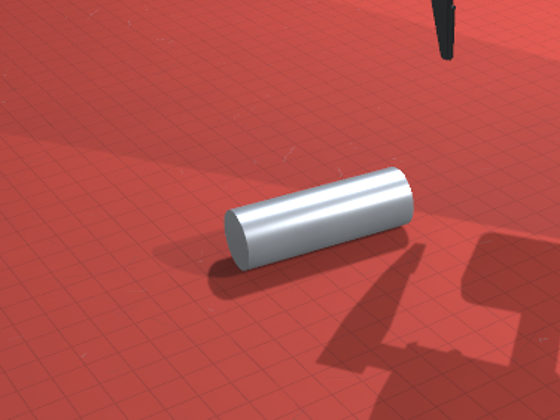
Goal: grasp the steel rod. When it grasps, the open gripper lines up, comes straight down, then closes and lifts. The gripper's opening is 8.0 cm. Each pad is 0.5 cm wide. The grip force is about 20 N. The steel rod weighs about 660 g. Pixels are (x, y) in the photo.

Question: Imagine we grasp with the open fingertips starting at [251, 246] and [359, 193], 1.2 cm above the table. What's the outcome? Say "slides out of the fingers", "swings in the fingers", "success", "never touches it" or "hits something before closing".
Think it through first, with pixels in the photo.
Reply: Way in: a finger hits the steel rod at [246, 210].
Answer: hits something before closing
